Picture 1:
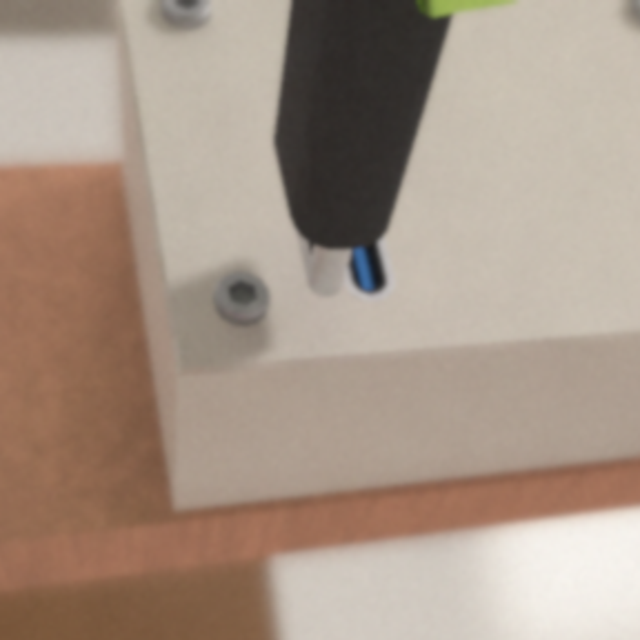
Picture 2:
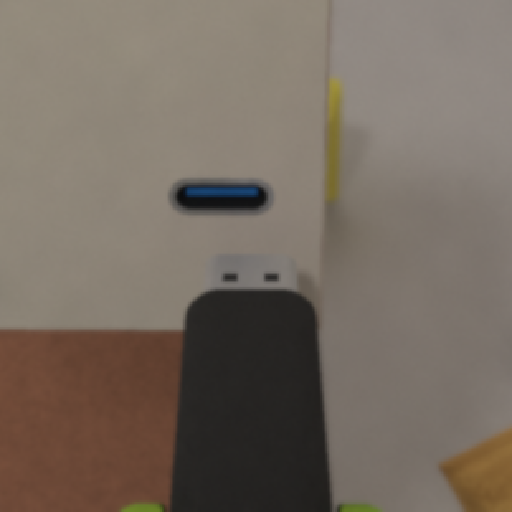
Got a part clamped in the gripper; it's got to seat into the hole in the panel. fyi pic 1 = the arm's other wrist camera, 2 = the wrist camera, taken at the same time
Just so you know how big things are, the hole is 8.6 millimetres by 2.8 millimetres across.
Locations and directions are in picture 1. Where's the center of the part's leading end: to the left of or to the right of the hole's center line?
left
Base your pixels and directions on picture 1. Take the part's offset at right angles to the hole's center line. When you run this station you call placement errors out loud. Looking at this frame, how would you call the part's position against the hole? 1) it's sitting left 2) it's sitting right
1
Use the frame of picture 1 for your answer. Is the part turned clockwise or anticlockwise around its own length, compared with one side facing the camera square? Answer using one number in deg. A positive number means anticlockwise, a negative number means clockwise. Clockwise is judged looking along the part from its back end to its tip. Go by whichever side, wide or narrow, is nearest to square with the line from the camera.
21
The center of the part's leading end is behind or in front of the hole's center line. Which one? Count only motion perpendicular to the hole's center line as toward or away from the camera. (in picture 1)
in front
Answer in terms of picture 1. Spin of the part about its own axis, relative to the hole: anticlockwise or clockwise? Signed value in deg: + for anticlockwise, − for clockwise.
0
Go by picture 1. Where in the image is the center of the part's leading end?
(316, 251)
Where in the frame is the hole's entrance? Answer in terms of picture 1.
(361, 247)
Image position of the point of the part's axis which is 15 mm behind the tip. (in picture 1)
(350, 91)
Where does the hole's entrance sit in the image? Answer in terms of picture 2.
(221, 196)
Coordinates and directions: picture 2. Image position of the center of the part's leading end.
(250, 264)
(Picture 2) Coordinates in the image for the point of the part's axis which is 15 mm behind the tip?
(251, 392)
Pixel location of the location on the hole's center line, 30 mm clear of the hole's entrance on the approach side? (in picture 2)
(210, 467)
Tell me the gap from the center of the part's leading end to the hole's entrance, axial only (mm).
3.7 mm
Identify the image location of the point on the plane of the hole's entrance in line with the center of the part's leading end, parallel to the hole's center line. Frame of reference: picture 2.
(250, 238)
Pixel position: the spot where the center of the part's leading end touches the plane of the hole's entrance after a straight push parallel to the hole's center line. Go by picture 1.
(310, 281)
